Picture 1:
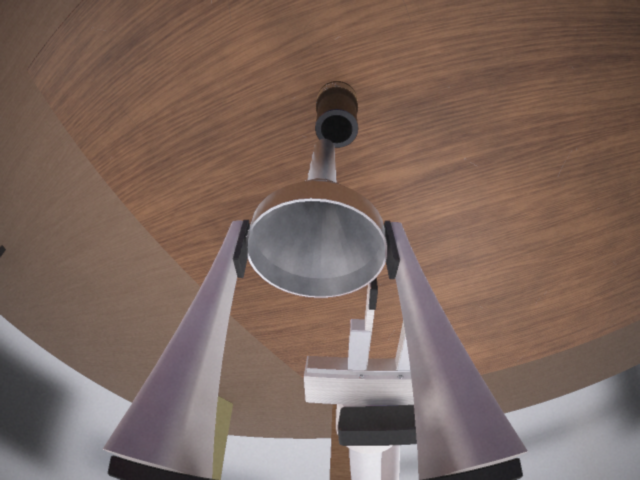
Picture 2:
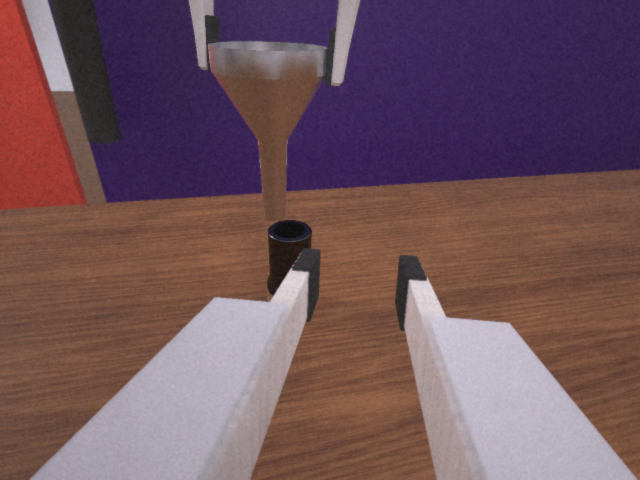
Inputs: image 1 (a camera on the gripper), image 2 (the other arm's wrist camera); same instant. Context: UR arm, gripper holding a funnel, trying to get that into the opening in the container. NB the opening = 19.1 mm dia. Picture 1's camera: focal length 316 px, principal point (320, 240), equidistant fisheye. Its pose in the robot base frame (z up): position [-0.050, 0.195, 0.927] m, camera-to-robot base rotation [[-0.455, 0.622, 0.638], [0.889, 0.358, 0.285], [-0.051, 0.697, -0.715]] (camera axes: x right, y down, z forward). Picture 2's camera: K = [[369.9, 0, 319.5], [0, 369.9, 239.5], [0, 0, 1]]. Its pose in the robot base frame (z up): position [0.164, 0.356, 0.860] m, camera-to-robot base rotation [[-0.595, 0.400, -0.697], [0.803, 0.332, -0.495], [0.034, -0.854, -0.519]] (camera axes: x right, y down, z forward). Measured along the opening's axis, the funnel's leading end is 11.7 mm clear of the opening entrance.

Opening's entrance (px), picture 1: (336, 129)
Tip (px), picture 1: (324, 147)
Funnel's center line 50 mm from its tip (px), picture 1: (320, 199)
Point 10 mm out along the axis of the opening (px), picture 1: (336, 136)
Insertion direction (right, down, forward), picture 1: [0.05, -0.70, 0.72]
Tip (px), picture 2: (275, 216)
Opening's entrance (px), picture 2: (289, 229)
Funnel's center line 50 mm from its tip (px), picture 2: (272, 126)
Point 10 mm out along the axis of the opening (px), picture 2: (289, 214)
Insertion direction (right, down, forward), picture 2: [-0.03, 0.85, 0.52]
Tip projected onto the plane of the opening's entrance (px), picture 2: (275, 234)
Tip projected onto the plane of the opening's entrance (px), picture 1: (325, 139)

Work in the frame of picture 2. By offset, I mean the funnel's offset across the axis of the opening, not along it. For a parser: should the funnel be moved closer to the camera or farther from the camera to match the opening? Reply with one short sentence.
It should be moved farther from the camera.

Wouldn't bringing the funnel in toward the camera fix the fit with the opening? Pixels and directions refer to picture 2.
No

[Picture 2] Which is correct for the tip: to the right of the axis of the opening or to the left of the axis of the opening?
Left
